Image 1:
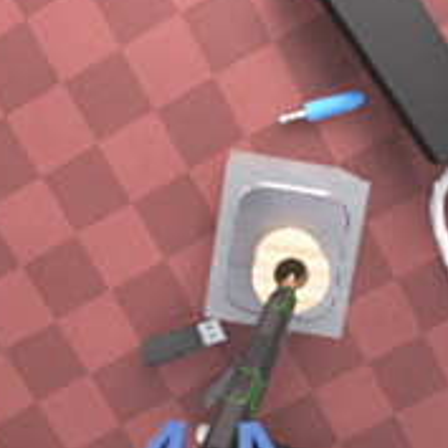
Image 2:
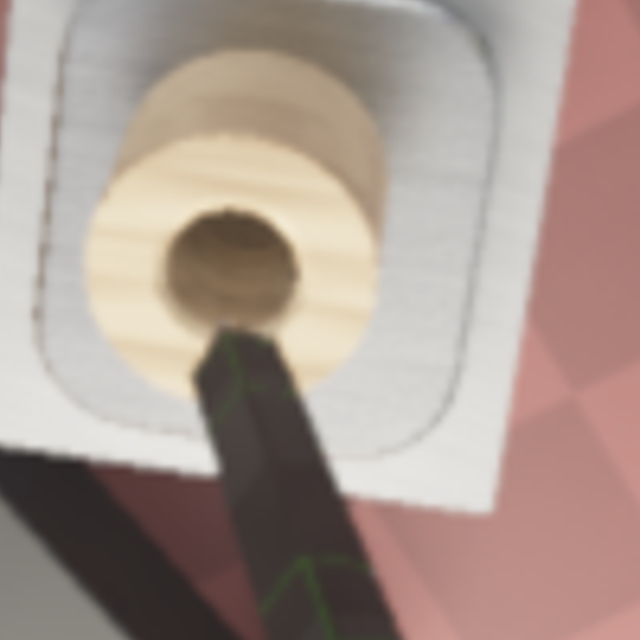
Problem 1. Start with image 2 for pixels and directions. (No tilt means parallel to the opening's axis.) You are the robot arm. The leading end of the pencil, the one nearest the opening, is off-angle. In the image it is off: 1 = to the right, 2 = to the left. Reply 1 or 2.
2
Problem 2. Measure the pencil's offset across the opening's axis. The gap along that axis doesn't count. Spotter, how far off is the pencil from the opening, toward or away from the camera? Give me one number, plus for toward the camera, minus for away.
-1 mm
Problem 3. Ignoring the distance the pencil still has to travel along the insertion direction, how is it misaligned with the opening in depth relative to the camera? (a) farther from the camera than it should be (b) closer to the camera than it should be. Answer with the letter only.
a
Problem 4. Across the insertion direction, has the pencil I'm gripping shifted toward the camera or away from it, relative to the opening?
It has shifted away from the camera.
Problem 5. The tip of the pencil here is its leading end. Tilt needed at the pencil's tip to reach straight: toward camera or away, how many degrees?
Toward, 11.3°
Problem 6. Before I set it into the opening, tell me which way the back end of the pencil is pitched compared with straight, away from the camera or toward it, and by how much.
Toward the camera by 11.3°
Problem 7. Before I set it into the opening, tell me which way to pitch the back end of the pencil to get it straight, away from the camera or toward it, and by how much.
Away from the camera by 11.3°
